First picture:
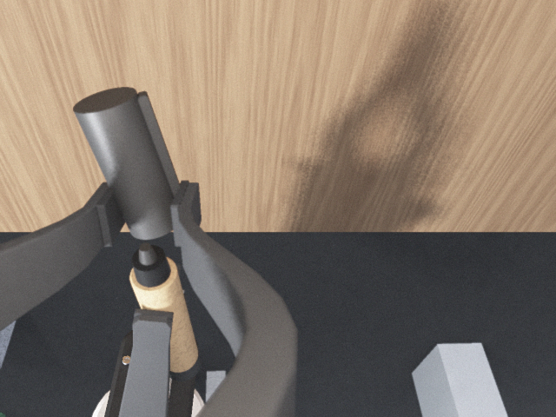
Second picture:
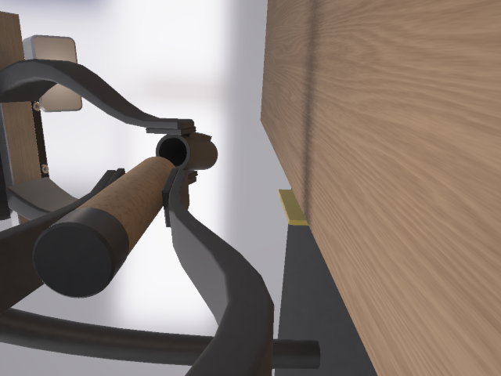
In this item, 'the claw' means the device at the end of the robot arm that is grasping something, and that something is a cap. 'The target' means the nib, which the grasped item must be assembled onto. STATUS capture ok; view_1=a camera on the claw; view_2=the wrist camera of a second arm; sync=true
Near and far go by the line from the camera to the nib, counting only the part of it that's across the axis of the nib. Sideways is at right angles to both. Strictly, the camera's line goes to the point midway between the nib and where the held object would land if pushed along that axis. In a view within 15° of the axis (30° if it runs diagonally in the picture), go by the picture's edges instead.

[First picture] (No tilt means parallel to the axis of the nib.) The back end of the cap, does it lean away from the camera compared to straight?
Yes

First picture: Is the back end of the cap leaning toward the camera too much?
No

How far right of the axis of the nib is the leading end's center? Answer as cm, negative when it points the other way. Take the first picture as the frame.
+0.5

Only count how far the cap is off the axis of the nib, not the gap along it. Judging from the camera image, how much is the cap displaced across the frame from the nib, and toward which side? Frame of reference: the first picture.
5 mm toward the right

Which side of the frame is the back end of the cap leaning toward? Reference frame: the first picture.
Left

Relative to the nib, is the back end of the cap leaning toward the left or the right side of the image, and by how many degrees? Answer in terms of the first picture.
Toward the left side, 5 degrees

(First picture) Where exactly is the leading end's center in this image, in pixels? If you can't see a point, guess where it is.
(156, 223)

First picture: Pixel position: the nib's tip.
(145, 247)

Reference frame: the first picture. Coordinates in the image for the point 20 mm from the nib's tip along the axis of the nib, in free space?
(130, 203)

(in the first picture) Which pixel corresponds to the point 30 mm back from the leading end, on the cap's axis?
(118, 132)

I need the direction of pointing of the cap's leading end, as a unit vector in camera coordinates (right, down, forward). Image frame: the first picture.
[0.17, 0.79, 0.58]

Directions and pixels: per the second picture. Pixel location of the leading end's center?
(172, 152)

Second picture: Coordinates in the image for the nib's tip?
(165, 169)

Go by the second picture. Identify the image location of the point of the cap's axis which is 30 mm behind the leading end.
(196, 154)

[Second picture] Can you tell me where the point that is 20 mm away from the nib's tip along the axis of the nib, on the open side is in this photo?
(174, 160)

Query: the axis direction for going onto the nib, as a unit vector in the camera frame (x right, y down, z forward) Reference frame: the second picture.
[0.00, 0.26, -0.96]

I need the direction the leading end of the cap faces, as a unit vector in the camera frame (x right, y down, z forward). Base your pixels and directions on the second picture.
[-0.20, 0.08, -0.98]

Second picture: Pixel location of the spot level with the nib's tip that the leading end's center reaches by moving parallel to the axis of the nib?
(168, 156)

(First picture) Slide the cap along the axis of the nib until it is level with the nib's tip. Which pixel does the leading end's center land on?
(162, 243)

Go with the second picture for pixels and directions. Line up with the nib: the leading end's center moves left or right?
Left

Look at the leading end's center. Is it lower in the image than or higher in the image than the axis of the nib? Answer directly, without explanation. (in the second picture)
Higher

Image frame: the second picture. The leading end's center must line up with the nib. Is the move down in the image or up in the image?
Down
